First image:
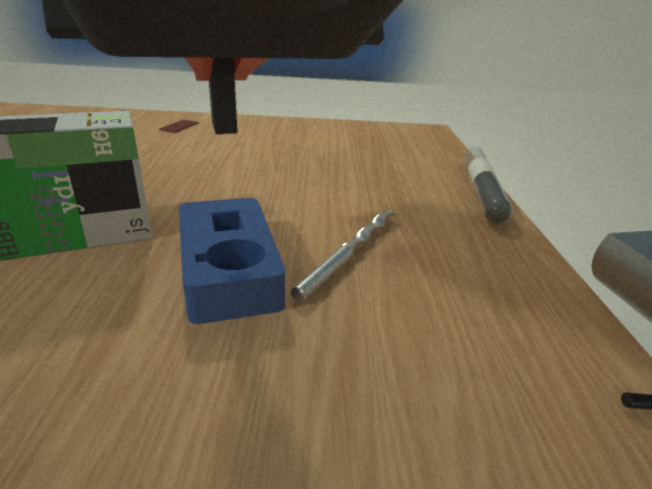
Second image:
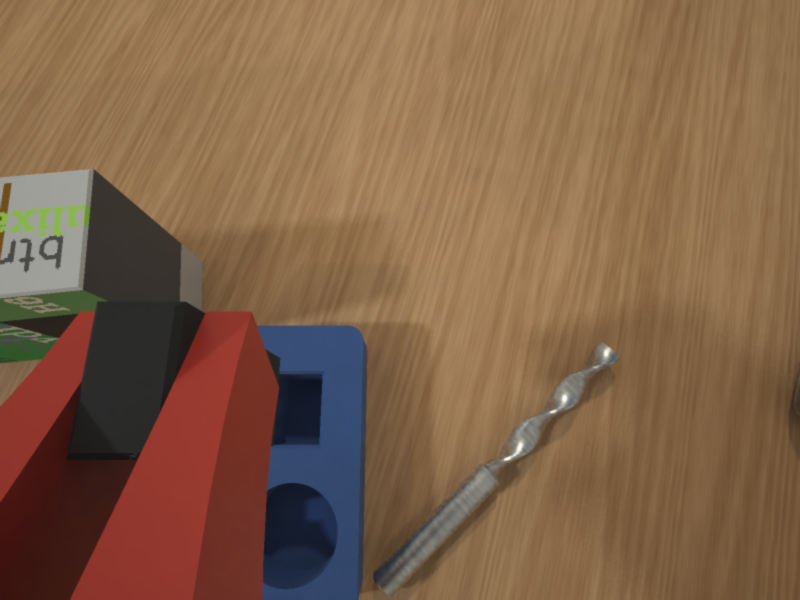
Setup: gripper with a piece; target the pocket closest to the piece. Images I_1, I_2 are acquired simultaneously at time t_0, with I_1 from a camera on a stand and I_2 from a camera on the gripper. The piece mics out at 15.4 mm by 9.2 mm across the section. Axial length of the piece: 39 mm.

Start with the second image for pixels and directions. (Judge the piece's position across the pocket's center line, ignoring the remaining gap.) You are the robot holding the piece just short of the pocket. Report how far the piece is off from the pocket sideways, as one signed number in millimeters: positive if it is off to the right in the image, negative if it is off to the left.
+1.5 mm

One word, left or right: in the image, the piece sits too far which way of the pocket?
right

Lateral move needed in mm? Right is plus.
-1.5 mm
